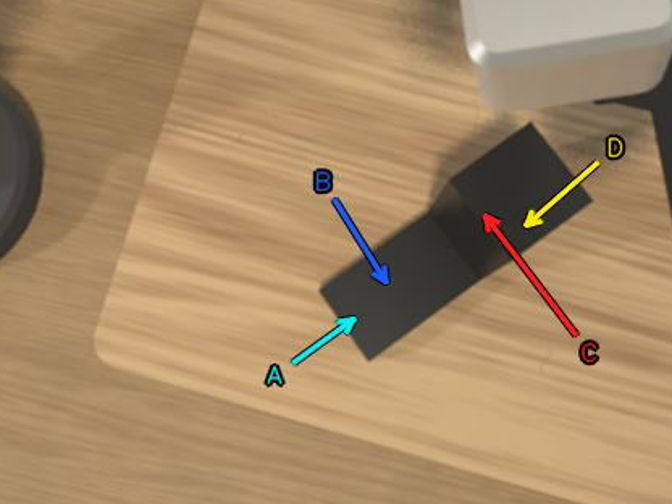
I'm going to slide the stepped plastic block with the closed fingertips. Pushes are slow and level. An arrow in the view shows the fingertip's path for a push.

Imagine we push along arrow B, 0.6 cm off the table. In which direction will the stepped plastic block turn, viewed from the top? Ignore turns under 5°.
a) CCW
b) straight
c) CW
a
